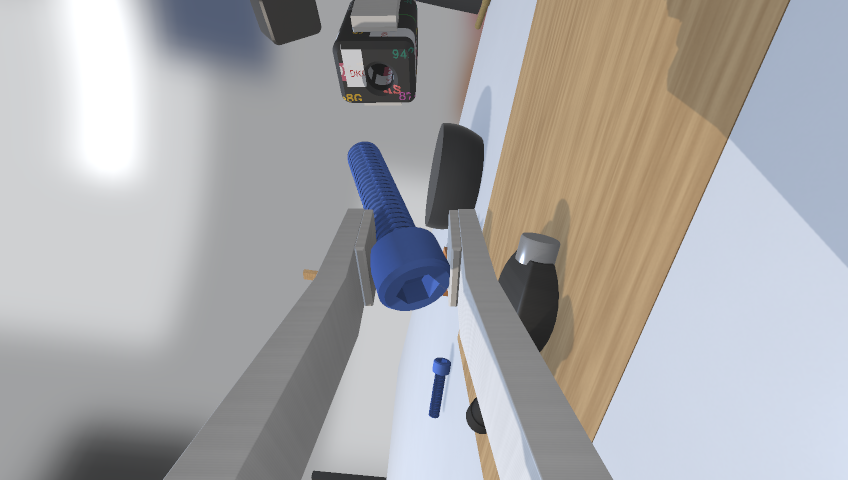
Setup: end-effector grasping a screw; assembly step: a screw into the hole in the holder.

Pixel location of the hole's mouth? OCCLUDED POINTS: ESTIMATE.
[380, 79]
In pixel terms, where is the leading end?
[363, 156]
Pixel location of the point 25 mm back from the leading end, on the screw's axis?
[381, 198]
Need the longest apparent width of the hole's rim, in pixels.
29 px
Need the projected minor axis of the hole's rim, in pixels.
26 px
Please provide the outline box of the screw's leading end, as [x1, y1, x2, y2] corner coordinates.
[347, 141, 379, 170]
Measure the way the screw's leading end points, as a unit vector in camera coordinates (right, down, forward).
[-0.32, -0.68, 0.66]
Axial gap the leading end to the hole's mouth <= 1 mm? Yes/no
No
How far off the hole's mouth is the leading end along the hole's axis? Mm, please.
59.2 mm
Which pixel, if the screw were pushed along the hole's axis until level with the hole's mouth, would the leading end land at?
[379, 72]
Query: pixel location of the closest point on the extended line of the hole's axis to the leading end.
[364, 163]
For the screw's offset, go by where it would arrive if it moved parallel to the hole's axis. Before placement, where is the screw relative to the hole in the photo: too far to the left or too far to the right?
It's too far to the left.
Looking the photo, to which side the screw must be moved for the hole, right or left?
Right
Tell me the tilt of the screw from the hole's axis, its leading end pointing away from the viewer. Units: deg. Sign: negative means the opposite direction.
11
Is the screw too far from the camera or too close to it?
Too close to the camera, by 3.0 mm.
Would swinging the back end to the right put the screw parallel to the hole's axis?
No
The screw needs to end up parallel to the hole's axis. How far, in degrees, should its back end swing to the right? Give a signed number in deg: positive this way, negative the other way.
-17
